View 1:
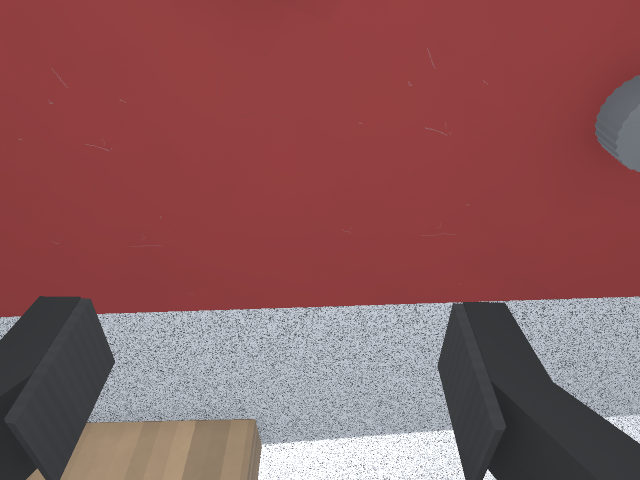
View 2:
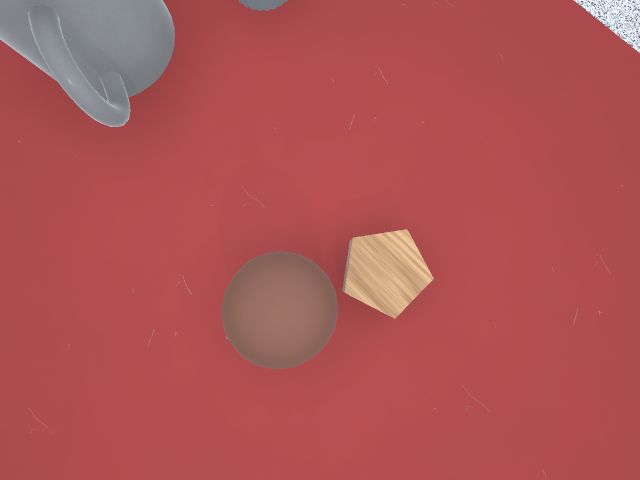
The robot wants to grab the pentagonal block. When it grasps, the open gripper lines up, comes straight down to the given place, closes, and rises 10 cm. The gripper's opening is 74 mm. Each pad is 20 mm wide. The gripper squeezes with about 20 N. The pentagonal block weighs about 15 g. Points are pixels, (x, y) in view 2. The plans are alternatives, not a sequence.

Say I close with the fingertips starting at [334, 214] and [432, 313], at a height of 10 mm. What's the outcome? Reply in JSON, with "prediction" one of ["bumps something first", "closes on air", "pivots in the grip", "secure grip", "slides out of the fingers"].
{"prediction": "secure grip"}

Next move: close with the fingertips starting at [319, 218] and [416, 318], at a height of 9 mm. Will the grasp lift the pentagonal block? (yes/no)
yes

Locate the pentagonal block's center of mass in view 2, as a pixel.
[383, 271]
